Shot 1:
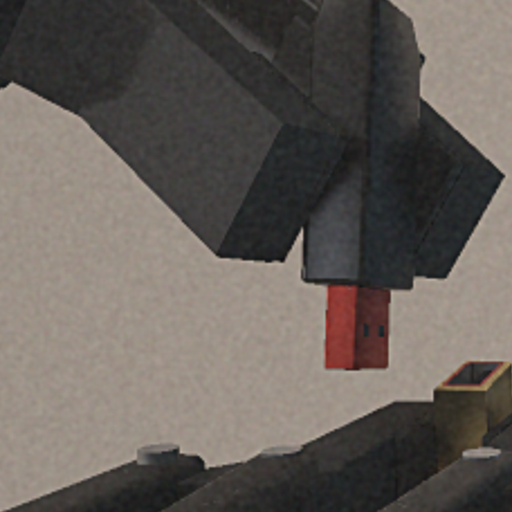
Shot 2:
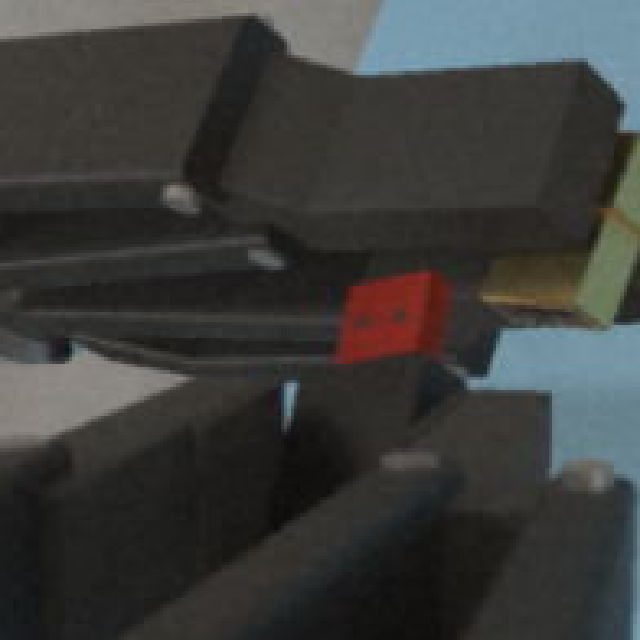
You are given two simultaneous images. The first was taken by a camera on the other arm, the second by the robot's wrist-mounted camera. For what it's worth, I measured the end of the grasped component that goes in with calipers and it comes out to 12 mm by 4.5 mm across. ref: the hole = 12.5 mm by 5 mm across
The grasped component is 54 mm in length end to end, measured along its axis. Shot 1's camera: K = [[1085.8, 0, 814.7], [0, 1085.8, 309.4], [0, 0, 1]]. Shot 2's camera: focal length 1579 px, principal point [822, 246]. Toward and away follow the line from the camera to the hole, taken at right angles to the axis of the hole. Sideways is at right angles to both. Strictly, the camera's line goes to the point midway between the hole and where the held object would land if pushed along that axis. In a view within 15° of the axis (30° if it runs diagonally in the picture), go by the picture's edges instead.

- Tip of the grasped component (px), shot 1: [357, 369]
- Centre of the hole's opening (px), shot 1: [474, 373]
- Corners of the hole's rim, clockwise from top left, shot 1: [444, 385], [470, 362], [501, 362], [478, 385]
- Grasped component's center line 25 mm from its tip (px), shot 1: [363, 199]
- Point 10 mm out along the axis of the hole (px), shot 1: [470, 311]
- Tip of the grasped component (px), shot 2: [401, 285]
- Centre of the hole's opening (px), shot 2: [542, 315]
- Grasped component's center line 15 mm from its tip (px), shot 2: [379, 399]
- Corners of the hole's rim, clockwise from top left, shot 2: [493, 303], [570, 310], [593, 328], [516, 320]
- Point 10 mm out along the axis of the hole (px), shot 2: [514, 389]
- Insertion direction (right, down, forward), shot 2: [0.28, -0.88, 0.37]
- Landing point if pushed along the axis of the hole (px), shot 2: [412, 260]
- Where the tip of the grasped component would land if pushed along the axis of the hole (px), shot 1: [358, 392]

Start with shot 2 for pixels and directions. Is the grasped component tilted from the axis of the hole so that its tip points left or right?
Left

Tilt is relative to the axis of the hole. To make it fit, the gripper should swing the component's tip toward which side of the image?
Right

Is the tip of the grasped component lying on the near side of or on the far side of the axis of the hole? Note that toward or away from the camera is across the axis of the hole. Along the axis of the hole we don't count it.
Near side

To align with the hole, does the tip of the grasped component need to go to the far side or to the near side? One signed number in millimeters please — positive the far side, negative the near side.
+2.4

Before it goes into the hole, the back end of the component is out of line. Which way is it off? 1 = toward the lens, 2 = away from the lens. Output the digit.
1

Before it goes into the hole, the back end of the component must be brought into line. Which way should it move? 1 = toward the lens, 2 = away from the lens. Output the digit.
2

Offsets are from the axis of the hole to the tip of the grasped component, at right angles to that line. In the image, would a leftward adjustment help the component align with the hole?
No

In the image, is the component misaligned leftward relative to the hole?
Yes

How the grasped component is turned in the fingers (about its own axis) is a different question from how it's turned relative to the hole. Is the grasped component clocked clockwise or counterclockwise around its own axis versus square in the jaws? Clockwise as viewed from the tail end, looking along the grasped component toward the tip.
Counterclockwise

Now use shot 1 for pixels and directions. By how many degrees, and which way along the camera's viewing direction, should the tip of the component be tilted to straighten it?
15° away from the camera

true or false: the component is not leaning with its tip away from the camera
true

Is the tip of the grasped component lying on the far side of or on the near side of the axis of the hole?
Near side

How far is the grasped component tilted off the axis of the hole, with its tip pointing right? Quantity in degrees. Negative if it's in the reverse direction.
-5

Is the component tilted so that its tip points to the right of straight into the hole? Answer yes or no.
no
